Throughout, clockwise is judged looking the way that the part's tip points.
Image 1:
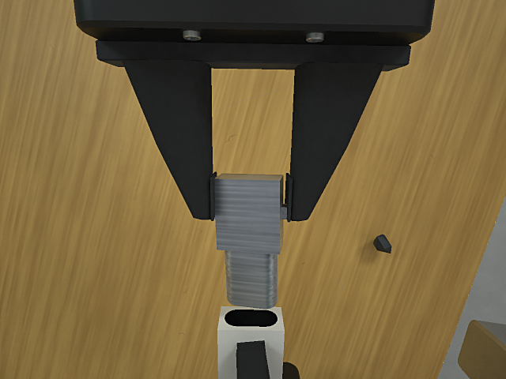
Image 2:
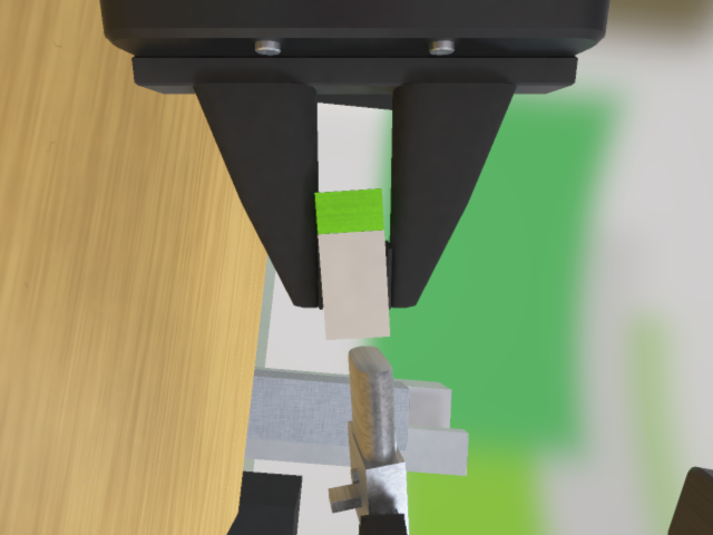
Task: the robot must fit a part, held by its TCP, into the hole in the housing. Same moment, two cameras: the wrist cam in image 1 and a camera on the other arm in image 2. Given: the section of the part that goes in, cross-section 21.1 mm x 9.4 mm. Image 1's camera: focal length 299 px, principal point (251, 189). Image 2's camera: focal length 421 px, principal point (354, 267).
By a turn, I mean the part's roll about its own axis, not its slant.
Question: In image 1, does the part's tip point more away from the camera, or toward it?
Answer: Away

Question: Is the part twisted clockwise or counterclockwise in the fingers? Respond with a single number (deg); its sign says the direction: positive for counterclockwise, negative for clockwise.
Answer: -12
